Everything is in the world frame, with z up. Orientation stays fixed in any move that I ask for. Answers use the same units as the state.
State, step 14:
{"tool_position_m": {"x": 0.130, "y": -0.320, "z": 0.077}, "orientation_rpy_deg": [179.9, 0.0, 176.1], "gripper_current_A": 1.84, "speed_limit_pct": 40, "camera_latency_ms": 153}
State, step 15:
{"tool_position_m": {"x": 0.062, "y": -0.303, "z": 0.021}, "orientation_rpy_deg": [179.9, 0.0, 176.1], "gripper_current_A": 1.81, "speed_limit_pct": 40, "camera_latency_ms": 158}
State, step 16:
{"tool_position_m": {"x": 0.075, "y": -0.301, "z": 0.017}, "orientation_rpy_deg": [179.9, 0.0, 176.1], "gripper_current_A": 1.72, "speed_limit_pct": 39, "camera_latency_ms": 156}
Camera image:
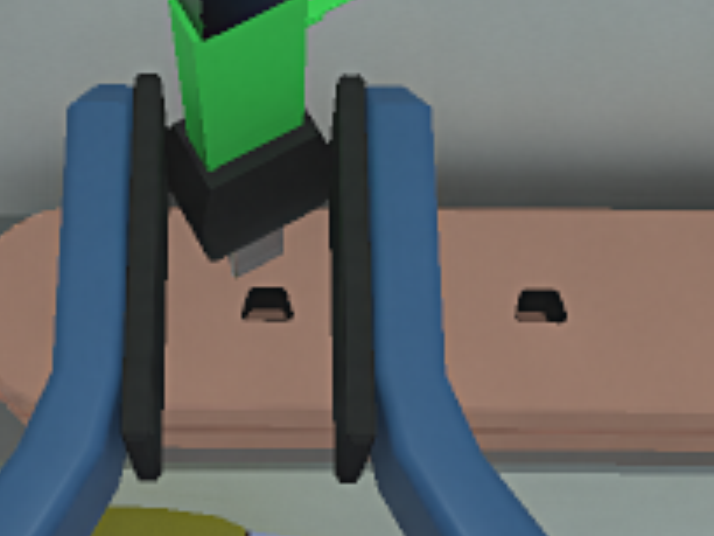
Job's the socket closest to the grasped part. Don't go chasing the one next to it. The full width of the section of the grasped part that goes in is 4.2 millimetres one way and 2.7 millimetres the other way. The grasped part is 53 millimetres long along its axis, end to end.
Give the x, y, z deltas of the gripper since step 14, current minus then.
{"x": -0.055, "y": 0.019, "z": -0.060}

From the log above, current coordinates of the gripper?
{"x": 0.075, "y": -0.301, "z": 0.017}

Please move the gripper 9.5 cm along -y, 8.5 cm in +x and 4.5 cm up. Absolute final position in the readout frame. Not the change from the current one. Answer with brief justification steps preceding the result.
Now at {"x": 0.075, "y": -0.301, "z": 0.017}
Move by {"x": 0.085, "y": -0.095, "z": 0.045}
x: 0.075 + 0.085 = 0.160
y: -0.301 - 0.095 = -0.396
z: 0.017 + 0.045 = 0.062
=> {"x": 0.160, "y": -0.396, "z": 0.062}
